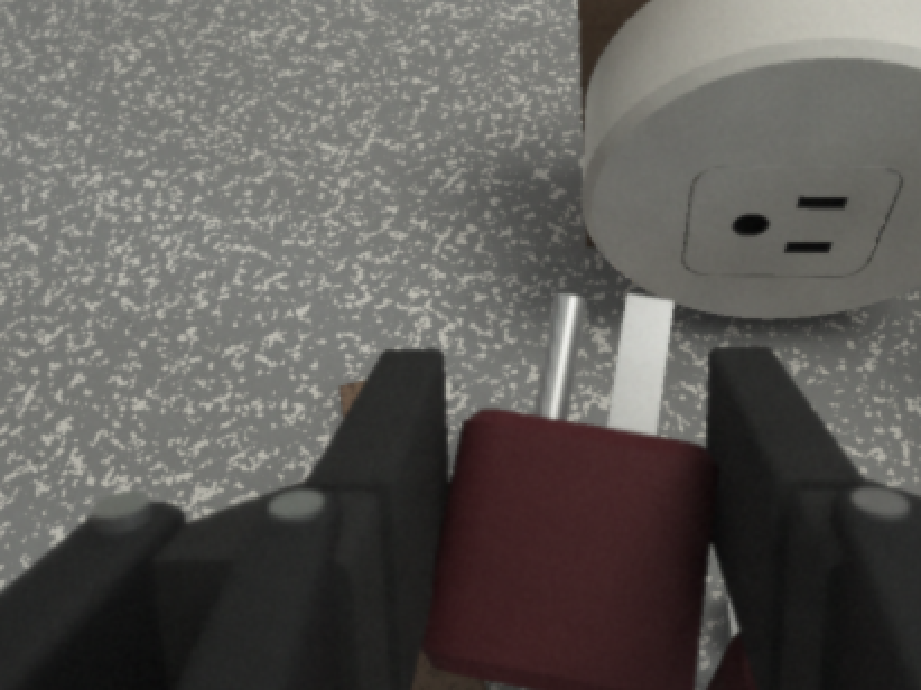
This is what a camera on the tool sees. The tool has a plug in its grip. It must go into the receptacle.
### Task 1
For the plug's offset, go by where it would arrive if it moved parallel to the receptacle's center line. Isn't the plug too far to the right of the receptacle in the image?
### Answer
No
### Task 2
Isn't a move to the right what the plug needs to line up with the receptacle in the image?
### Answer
Yes
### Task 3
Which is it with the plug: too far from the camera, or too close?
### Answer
Too close to the camera, 21.0 mm.
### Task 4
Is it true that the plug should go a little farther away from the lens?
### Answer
Yes
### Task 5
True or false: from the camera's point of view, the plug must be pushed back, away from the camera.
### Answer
True
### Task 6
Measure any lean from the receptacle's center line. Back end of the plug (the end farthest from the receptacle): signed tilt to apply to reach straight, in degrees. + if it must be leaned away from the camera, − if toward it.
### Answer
-16°
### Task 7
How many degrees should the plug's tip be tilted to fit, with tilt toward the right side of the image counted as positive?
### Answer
-10°
